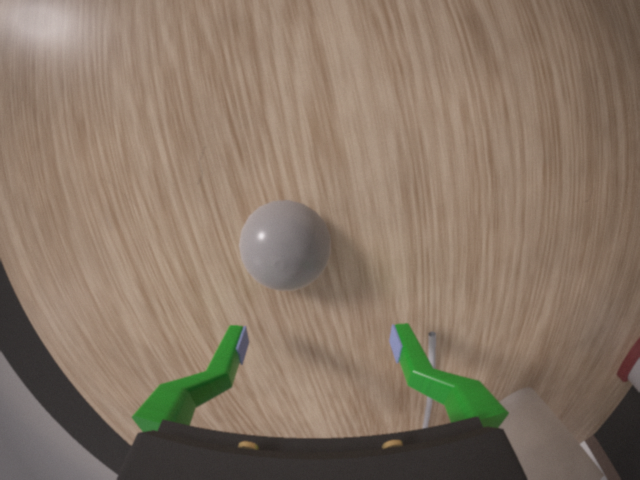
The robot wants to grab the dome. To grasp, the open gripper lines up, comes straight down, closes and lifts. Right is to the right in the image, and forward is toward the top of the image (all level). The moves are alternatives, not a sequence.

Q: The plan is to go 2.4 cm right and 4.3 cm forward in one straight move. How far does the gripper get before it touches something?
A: About 2.4 cm

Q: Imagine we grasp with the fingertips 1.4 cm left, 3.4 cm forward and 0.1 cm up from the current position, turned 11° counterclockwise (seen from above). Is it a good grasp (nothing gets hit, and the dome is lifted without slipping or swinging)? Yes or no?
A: No
